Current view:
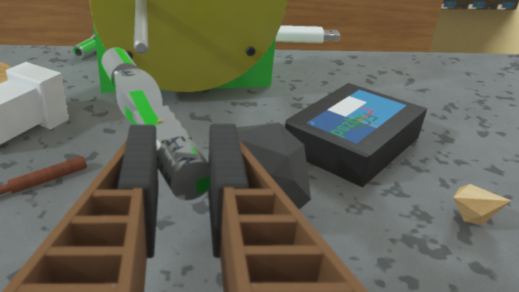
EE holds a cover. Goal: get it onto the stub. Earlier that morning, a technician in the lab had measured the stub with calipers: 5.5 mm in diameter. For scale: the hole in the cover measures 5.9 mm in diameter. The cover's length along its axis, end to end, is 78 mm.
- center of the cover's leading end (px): [115, 60]
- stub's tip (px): [141, 47]
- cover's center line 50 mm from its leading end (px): [155, 123]
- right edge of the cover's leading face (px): [128, 60]
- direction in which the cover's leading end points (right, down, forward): [-0.33, -0.48, 0.81]
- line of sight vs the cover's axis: 23°
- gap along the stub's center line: 0.93 cm
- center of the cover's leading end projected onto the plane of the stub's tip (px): [116, 51]
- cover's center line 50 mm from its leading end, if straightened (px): [106, 131]
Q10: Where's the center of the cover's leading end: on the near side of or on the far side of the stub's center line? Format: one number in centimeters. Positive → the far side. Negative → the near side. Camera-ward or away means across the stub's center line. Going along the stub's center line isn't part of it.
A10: 0.23
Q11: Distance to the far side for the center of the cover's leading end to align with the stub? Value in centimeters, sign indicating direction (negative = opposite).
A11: -0.23
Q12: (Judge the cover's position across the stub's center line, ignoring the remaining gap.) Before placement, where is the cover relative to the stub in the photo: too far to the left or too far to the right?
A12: It's too far to the left.
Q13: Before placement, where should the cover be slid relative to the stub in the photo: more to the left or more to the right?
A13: It should be slid more to the right.
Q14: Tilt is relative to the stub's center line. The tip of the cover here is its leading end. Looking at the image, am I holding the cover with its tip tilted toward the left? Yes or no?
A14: Yes
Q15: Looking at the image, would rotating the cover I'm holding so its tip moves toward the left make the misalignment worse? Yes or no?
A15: Yes
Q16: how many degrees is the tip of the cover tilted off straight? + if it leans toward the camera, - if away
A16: -3°
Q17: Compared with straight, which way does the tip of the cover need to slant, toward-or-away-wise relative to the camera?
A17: Toward the camera
